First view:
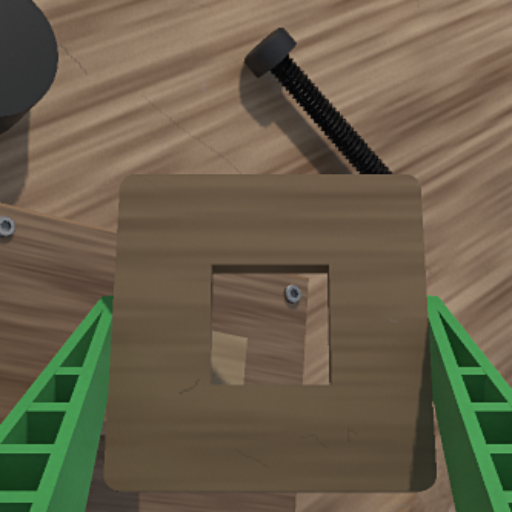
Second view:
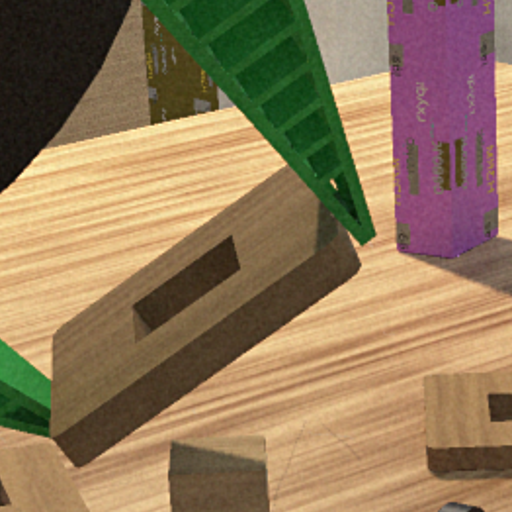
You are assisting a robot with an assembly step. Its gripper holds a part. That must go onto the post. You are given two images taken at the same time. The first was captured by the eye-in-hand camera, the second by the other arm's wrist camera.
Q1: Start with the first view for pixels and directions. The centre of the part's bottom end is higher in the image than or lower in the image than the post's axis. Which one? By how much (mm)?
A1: Higher, 4 mm
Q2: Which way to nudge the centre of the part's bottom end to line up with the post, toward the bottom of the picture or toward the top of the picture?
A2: Down
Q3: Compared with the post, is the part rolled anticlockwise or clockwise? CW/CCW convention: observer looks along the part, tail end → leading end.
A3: Anticlockwise
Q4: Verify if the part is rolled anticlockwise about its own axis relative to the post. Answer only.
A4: Yes
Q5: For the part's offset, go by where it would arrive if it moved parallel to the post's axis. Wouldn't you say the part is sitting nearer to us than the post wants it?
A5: No
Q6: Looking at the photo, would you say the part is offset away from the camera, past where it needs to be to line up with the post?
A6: Yes
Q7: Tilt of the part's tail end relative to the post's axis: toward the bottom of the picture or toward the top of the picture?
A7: Up
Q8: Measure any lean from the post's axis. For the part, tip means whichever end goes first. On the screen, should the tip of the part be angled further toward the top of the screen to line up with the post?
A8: Yes
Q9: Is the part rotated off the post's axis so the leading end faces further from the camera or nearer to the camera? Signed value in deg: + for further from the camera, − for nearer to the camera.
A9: 30
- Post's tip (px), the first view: (208, 371)
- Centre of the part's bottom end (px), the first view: (270, 330)
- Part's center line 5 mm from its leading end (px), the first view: (270, 324)
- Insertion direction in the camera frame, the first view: [-0.53, 0.30, 0.80]
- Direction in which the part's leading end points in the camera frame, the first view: [0.00, 0.36, 0.93]
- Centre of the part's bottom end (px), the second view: (208, 318)
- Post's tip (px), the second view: (217, 454)
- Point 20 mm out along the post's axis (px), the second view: (208, 329)
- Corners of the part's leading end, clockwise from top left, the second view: (75, 360), (325, 181), (364, 269), (75, 473)
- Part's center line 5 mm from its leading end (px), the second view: (188, 293)
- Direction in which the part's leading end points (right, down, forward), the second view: [0.57, 0.74, 0.34]
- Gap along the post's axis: 20 mm
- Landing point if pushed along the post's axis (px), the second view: (217, 444)
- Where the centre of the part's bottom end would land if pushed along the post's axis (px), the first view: (210, 348)
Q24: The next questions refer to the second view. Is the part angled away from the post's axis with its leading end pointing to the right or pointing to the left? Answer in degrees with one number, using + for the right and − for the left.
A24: 32
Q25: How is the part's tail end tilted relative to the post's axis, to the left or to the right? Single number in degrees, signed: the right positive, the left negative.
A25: -32
